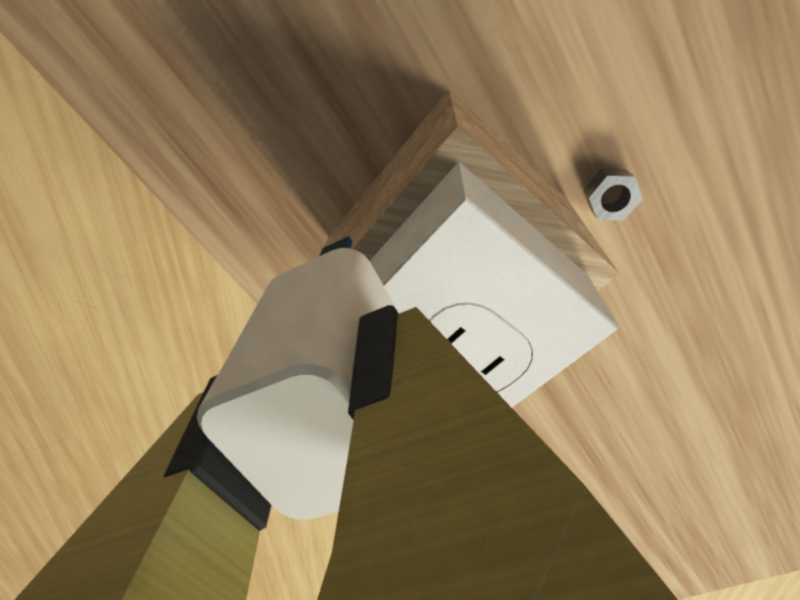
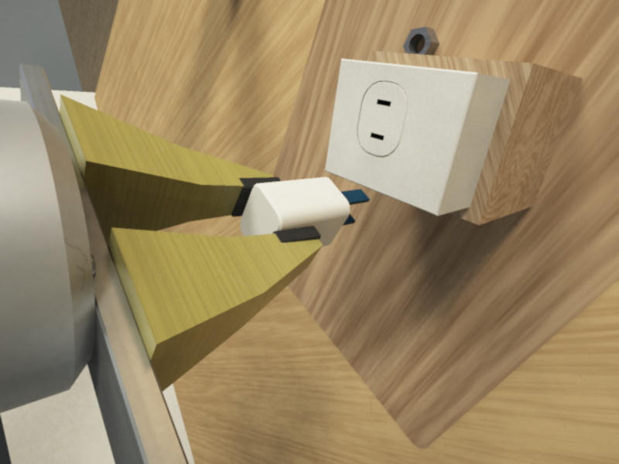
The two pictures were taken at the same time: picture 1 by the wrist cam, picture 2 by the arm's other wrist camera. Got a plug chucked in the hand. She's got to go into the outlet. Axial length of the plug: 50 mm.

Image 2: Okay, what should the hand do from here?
Roll the plug 24° counterclockwise, as seen from its rear end. Shift the plug 33.5 mm up in the image and 12.0 mm toward the camera. Then push it straight in.
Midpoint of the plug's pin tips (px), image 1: [353, 269]
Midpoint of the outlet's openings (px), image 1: [473, 351]
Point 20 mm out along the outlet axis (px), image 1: [481, 412]
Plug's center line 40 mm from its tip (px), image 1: [318, 400]
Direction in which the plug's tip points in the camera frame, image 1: [0.04, -0.51, 0.86]
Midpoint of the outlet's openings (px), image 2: [380, 119]
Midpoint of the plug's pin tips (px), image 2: [358, 206]
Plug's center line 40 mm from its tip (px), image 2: [280, 219]
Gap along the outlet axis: 2.9 mm
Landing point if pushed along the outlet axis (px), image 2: [362, 205]
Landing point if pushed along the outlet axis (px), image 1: [354, 262]
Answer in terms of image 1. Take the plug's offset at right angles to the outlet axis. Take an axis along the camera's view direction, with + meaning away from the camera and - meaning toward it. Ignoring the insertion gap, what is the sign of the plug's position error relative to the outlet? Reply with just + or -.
-
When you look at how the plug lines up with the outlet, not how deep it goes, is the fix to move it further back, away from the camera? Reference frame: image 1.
Yes
